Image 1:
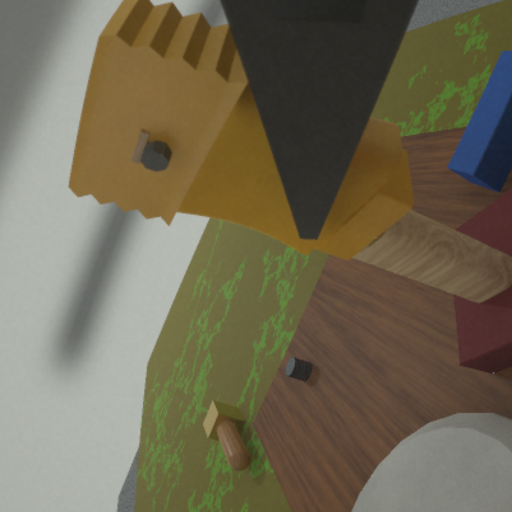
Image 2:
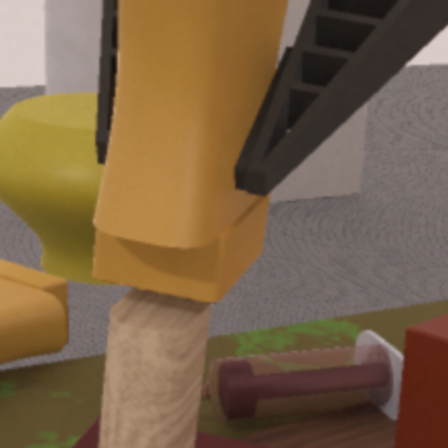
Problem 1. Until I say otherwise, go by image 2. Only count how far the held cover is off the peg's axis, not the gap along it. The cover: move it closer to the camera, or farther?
Closer

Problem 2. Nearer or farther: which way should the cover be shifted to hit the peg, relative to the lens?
Nearer

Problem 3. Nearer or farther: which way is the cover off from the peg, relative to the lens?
Farther

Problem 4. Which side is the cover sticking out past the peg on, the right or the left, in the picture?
right

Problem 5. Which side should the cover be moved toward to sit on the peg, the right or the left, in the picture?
left

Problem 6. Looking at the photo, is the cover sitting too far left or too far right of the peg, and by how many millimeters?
Too far right, 2.5 mm
